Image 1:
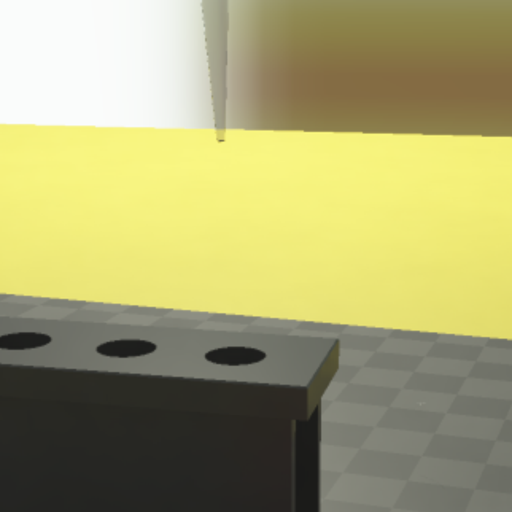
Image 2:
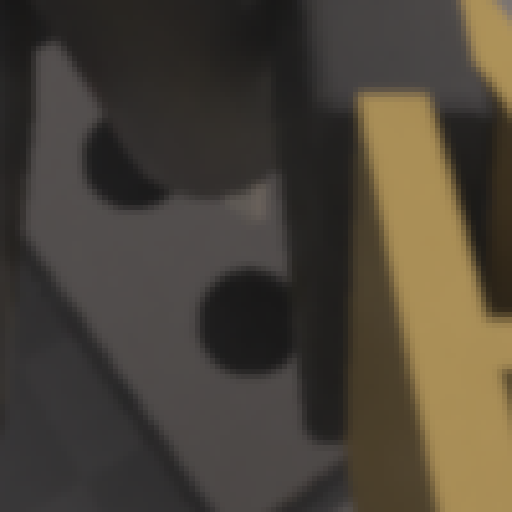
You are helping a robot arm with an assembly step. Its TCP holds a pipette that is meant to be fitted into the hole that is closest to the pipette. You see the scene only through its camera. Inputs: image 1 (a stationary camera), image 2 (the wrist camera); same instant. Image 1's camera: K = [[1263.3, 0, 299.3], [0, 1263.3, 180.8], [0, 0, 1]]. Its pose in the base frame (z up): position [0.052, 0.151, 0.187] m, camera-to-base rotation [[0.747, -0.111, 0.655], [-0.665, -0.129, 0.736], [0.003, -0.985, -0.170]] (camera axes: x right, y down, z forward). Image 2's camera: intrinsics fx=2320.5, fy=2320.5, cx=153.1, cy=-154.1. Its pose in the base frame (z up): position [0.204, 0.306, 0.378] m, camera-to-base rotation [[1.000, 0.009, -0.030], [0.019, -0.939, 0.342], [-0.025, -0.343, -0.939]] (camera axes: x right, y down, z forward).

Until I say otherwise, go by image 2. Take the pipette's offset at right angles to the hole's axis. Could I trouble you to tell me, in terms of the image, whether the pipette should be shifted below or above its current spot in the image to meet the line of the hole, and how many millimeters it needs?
Below, 3.9 mm
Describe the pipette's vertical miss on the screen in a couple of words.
Too far up
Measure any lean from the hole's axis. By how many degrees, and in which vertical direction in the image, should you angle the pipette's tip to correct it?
2° down
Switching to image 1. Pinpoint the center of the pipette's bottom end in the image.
(220, 141)
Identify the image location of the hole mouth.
(235, 355)
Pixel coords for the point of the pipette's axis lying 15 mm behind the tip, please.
(217, 67)
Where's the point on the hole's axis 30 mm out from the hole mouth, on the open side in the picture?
(234, 212)
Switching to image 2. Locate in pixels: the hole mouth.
(250, 321)
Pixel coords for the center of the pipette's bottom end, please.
(254, 214)
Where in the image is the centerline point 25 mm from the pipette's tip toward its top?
(235, 170)
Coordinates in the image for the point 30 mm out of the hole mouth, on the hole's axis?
(254, 278)
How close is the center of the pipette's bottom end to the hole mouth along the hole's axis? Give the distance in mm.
44.0 mm
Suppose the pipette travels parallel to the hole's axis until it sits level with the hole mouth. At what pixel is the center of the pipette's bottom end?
(248, 288)
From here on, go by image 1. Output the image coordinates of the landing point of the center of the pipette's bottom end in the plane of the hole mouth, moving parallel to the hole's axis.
(222, 351)
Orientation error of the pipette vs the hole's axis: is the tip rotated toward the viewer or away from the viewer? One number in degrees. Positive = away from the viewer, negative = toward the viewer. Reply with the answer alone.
5
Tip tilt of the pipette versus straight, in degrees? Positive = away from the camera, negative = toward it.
+5°
